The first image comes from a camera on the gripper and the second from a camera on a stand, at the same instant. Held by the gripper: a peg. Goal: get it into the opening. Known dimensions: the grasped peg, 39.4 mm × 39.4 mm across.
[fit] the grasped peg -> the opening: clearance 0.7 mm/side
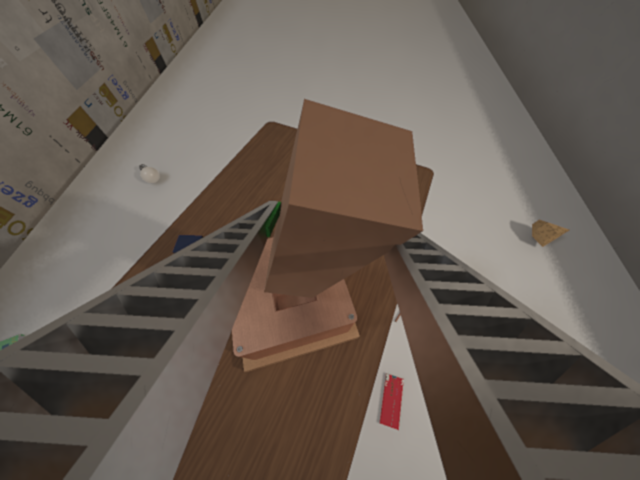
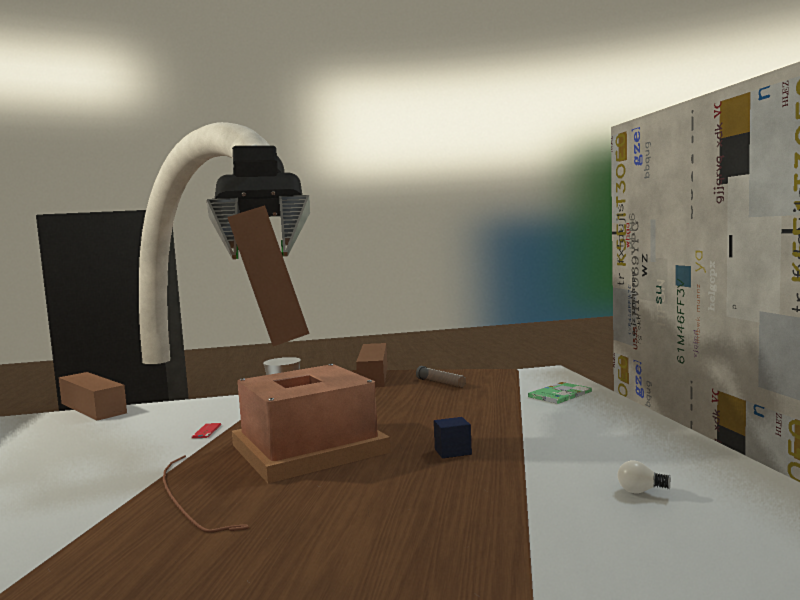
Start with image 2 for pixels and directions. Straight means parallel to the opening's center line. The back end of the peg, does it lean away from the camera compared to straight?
Yes

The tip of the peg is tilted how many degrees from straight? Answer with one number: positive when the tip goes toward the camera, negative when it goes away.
+7.3°

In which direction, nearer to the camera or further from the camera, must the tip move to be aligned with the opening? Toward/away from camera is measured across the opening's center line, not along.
nearer

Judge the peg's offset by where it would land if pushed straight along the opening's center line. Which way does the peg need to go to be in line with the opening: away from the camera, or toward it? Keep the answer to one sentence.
It needs to go toward the camera.

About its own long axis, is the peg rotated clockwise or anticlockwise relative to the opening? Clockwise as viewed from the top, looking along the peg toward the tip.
clockwise

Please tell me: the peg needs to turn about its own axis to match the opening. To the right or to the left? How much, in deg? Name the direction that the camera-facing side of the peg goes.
right, 18.7 degrees

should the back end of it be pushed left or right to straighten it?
right

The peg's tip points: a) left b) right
b

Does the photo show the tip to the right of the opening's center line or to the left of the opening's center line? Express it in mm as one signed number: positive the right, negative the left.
-3.9

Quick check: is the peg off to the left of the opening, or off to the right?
It's off to the left.
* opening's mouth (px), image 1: (292, 285)
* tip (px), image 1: (291, 271)
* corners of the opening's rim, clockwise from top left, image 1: (268, 272), (307, 262), (317, 299), (275, 310)
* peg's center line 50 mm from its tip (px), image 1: (303, 252)
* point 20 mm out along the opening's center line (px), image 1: (290, 278)
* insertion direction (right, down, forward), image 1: [-0.01, 0.50, 0.86]
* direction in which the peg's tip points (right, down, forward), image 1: [-0.26, 0.36, 0.90]
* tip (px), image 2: (291, 339)
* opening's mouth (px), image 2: (298, 380)
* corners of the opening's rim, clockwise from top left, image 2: (273, 380), (309, 374), (323, 381), (286, 387)
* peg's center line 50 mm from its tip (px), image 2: (275, 294)
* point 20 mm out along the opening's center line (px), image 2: (296, 362)
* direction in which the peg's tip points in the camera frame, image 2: [0.32, 0.95, 0.03]
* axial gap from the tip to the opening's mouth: 44.5 mm
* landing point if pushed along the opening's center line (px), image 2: (294, 380)
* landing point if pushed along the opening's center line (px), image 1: (295, 288)

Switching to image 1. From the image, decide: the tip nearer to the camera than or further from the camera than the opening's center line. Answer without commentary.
nearer

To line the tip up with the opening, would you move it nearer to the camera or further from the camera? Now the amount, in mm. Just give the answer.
further, 4.2 mm
